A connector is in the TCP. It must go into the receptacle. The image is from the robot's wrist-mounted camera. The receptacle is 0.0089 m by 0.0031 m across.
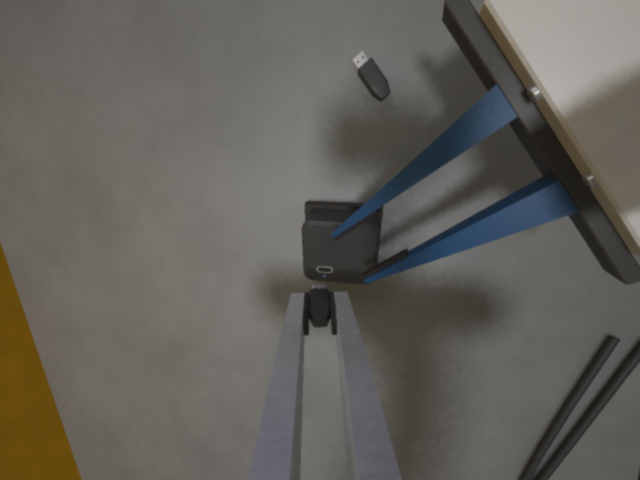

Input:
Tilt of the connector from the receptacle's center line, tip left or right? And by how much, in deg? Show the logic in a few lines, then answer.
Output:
Tip at (319, 286)
20 mm back along its center line: (319, 310)
If it were straight, that would be at (312, 309)
The difference has a component of 6.7 px right
At about 1.98 px/mm, that's 6.7 / 1.98 = 3.4 mm
Its back end leans asin(3.4 / 20) = 10° that way, so its tip points left
Answer: Left, 10°
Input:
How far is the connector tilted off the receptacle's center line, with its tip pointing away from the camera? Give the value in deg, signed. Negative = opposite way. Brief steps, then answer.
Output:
Tip at (319, 286)
20 mm back along its center line: (319, 310)
If it were straight, that would be at (312, 309)
The difference has a component of 1.1 px toward the camera
At about 1.5 px/mm, that's 1.1 / 1.5 = 0.7 mm
Its back end leans asin(0.7 / 20) = 2° that way, so its tip points away from the camera
Answer: 2
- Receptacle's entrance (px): (324, 269)
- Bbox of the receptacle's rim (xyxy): [317, 267, 331, 272]
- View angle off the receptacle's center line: 34°
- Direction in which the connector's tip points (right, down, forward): [-0.01, -0.47, 0.88]
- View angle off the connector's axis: 37°
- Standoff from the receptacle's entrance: 17.8 mm
